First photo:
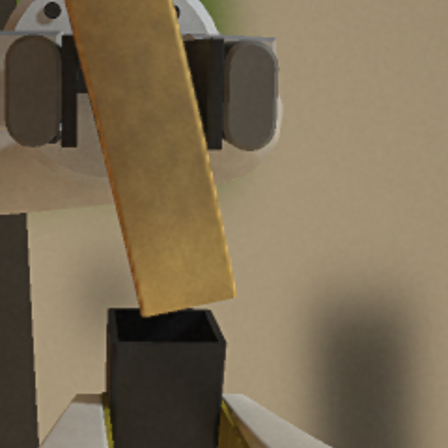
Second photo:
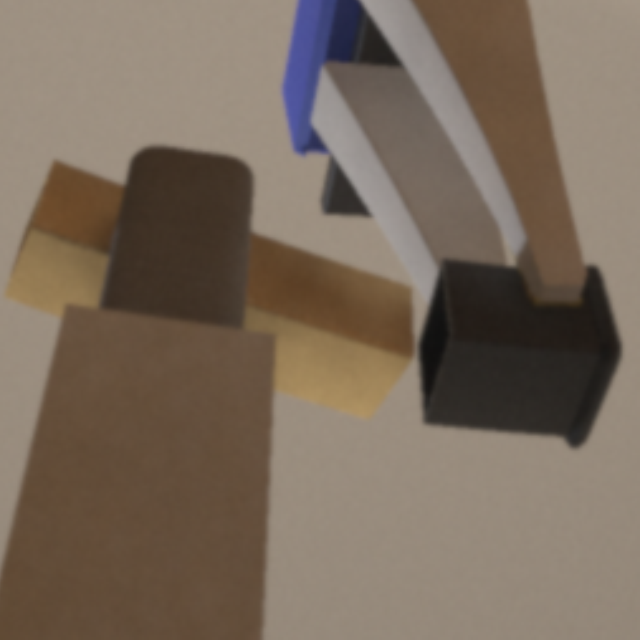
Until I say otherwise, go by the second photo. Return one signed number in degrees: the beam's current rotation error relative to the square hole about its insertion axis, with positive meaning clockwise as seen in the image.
4
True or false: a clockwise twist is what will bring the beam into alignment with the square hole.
False
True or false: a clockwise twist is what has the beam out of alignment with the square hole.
True
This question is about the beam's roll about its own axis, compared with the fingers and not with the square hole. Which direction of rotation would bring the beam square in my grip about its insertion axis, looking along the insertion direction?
Counterclockwise
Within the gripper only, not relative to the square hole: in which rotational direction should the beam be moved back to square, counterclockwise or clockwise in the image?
Counterclockwise
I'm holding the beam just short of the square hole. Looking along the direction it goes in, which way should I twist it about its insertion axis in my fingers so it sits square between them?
Counterclockwise
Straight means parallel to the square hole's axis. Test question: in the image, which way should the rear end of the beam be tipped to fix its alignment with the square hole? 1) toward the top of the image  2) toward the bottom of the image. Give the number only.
2
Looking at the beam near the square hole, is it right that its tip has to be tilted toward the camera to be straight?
Yes
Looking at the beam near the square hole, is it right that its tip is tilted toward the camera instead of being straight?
No
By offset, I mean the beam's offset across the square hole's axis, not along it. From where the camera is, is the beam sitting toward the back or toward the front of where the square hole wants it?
back
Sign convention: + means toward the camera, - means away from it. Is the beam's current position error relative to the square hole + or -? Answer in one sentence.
The error is -.
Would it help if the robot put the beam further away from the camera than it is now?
No
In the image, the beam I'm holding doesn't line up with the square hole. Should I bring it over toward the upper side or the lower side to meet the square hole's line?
upper
